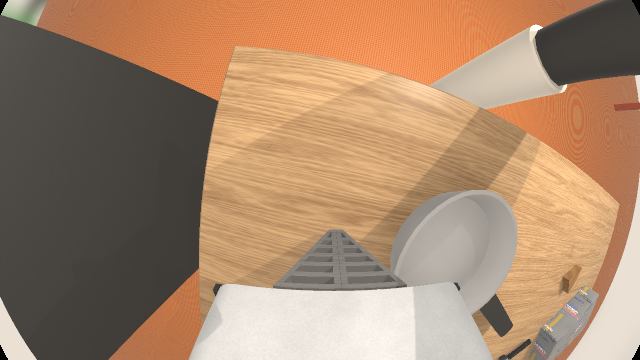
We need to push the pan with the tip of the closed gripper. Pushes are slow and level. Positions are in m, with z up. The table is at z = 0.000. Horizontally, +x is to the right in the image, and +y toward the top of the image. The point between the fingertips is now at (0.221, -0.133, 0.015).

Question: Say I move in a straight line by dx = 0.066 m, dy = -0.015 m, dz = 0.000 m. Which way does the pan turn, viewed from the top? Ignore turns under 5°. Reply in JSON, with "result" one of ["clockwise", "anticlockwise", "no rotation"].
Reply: {"result": "no rotation"}

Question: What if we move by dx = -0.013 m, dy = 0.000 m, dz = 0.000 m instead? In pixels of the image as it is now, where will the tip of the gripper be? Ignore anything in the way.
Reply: (318, 234)

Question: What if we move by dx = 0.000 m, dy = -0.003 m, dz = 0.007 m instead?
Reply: (335, 241)

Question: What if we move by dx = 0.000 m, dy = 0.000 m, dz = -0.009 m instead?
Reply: (335, 230)

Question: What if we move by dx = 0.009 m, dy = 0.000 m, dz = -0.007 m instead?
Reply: (346, 231)
